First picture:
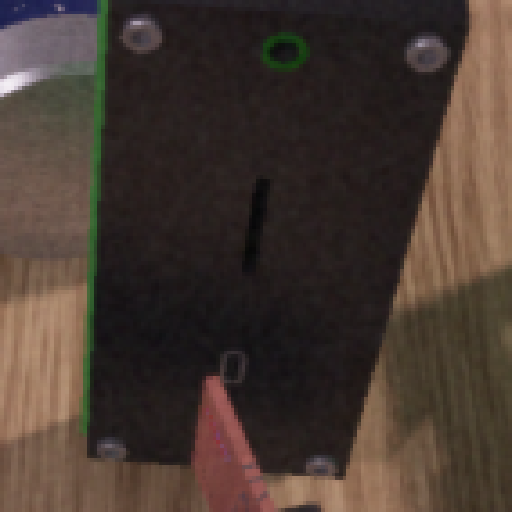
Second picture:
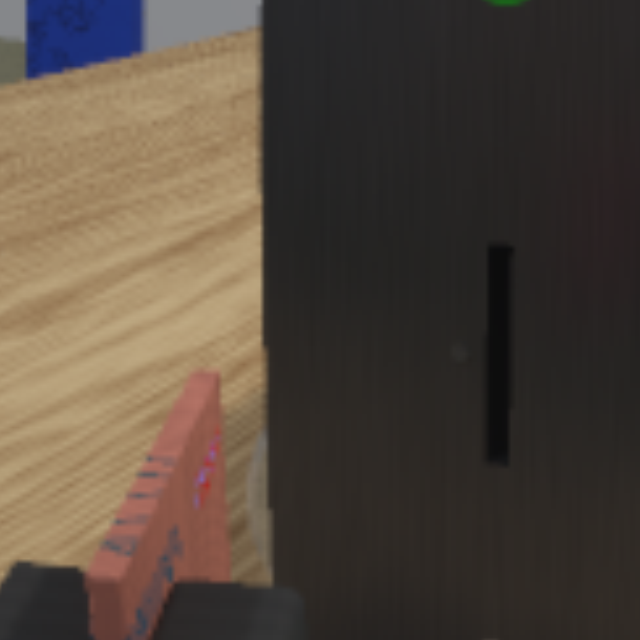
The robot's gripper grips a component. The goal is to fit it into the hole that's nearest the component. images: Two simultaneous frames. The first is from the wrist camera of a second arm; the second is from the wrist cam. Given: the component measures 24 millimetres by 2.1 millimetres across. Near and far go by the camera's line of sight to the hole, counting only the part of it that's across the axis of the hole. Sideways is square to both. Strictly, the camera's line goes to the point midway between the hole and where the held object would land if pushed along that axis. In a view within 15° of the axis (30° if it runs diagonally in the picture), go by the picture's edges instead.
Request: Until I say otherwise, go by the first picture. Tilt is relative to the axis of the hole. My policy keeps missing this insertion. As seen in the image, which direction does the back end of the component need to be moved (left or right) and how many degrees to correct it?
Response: Left, 21 degrees

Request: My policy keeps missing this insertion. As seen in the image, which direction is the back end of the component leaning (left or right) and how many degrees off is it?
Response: Right, 21 degrees

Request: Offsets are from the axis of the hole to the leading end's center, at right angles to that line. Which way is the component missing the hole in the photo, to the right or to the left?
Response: It's missing it to the left.

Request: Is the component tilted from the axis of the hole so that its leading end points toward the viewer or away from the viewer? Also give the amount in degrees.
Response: Toward, 3 degrees

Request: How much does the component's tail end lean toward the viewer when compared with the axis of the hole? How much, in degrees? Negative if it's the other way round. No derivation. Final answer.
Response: -3
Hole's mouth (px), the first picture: (255, 227)
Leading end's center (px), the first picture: (204, 421)
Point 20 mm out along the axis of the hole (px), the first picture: (255, 316)
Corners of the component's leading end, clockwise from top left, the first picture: (204, 377), (217, 374), (203, 461), (191, 464)
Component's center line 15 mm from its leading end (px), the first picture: (237, 502)
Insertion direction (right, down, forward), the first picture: [0.08, -0.74, 0.67]
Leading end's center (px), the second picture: (214, 505)
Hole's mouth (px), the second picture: (498, 357)
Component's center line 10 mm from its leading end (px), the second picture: (190, 566)
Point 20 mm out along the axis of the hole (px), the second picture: (418, 428)
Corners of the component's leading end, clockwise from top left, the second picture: (193, 368), (220, 370), (236, 629), (210, 627)
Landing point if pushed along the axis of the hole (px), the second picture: (427, 347)
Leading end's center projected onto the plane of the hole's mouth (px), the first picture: (210, 224)
